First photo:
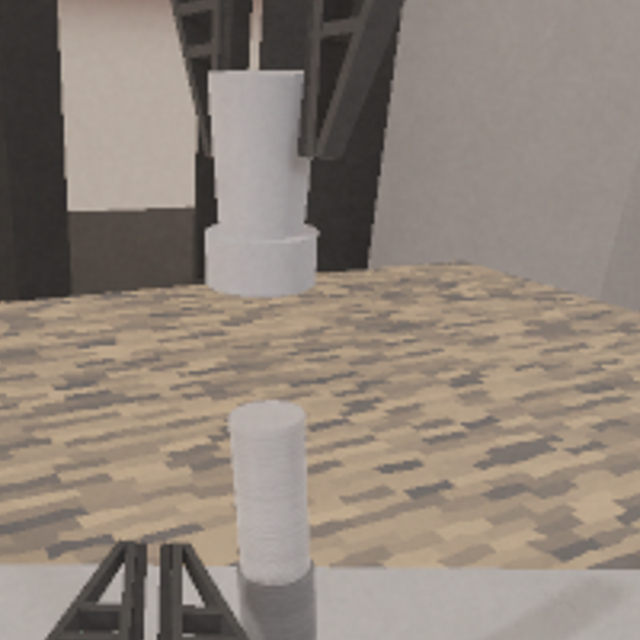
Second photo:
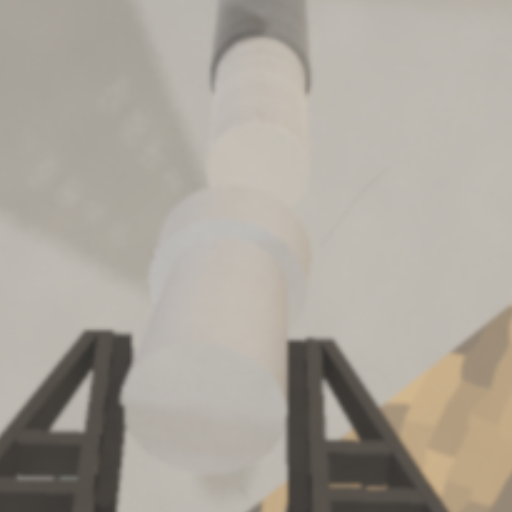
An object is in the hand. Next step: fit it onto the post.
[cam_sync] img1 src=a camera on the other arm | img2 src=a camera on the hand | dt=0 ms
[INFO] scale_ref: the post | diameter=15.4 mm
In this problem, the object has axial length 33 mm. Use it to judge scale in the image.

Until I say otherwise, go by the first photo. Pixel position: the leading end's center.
(260, 282)
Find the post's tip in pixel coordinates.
(266, 414)
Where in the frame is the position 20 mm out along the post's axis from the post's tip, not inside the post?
(260, 316)
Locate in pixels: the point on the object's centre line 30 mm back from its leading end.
(263, 94)
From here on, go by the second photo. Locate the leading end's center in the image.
(235, 250)
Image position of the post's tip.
(257, 172)
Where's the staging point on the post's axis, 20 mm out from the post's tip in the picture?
(255, 238)
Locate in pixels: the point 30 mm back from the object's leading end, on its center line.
(207, 393)
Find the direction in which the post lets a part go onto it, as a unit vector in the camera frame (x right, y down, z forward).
[-0.03, -0.52, 0.85]
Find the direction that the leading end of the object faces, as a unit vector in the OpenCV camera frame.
[0.05, -0.54, 0.84]
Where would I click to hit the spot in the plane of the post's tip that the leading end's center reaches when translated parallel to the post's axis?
(240, 159)
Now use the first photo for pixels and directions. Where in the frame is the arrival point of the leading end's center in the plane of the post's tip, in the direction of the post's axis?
(268, 421)
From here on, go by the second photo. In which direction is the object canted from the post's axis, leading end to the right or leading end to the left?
right
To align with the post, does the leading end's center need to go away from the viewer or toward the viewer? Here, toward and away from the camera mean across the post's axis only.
away
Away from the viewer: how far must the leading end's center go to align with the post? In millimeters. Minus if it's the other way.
1.9
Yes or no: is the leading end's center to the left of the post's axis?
yes
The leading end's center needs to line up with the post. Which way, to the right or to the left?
right
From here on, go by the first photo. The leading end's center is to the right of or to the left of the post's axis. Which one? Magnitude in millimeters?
right, 0.3 mm
